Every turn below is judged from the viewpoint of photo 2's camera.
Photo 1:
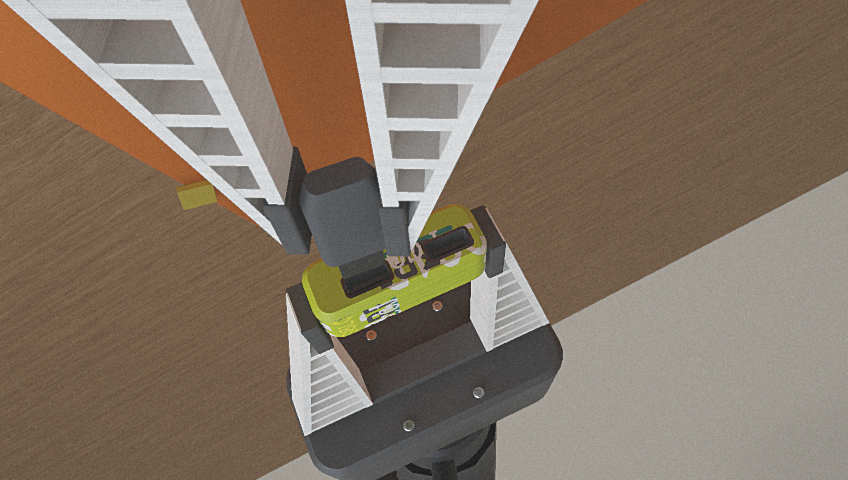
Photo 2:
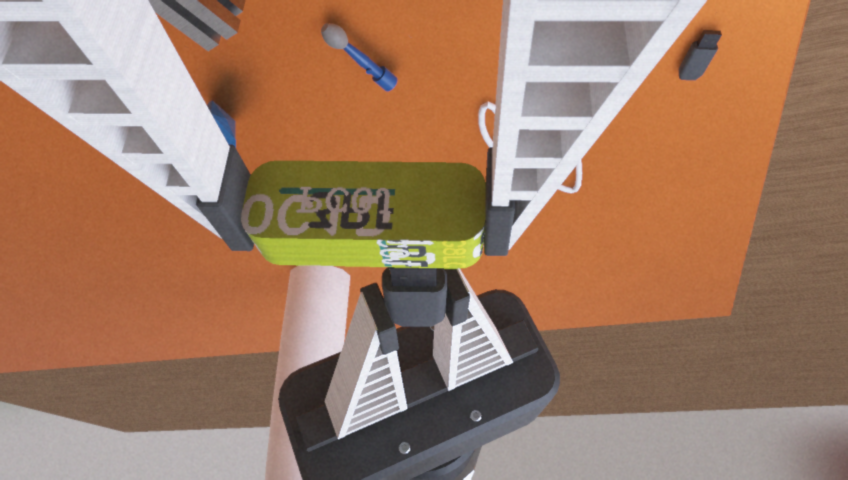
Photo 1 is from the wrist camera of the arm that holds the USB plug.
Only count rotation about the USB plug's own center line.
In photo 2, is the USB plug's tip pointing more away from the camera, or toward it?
toward
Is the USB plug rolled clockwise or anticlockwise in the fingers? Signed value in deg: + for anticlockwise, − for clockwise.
-24
